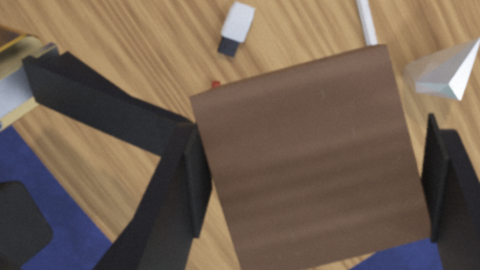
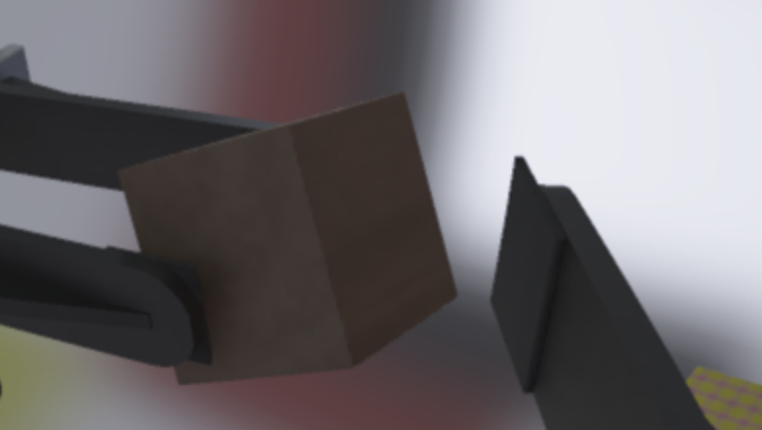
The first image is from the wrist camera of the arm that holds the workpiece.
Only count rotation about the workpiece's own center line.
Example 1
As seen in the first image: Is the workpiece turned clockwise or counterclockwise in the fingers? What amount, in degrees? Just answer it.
counterclockwise, 16°
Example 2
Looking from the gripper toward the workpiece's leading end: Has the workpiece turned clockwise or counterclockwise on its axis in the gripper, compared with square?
counterclockwise
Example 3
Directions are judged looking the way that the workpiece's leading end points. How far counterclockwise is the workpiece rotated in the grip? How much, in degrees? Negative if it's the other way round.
16
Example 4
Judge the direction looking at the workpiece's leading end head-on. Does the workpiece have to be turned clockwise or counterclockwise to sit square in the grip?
counterclockwise
